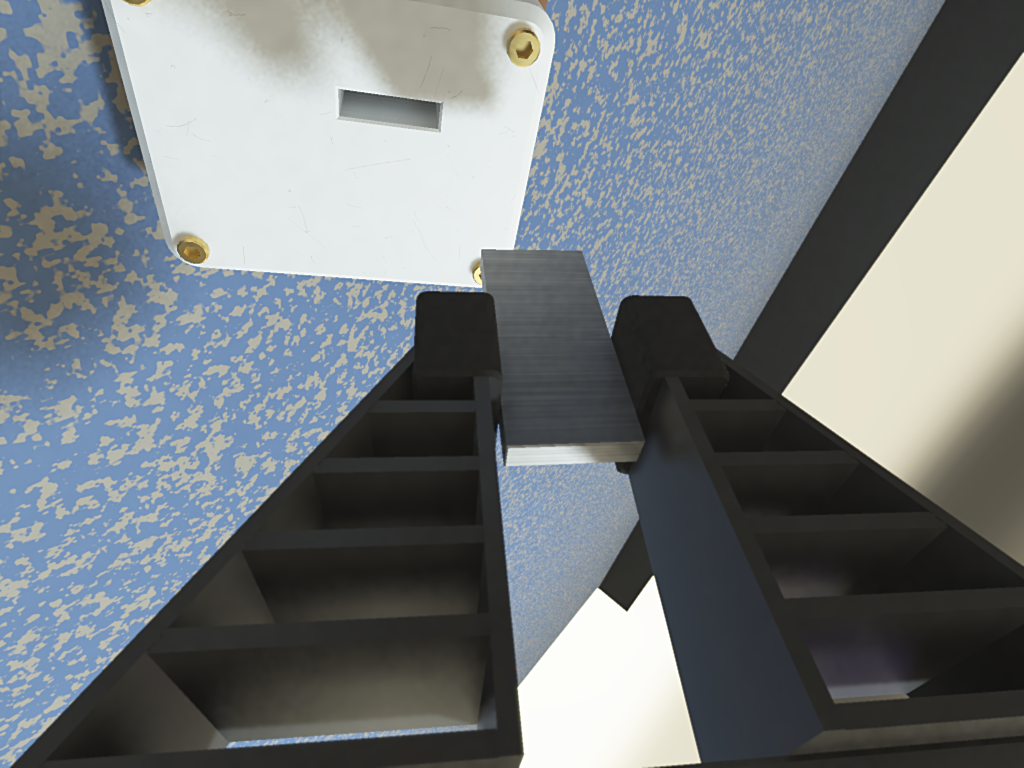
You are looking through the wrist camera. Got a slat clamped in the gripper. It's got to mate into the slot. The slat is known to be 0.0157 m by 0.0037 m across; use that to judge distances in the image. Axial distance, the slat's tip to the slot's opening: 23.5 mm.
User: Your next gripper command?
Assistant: Roll the slat 5 degrees clockwise, as seen from its back end. Shift the slat 19 mm left and 16 mm closer to the camera. Then push it straight in.

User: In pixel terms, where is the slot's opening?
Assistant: [389, 110]

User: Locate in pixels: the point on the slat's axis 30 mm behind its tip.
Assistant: [562, 402]

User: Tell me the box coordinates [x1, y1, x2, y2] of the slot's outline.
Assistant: [337, 89, 440, 130]

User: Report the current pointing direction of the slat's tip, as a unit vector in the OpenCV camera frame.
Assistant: [-0.11, -0.73, 0.68]

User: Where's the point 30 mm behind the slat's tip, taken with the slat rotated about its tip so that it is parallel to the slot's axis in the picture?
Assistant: [567, 396]

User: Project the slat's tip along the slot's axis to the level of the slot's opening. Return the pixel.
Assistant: [511, 189]

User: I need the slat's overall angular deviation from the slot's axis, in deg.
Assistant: 2 degrees
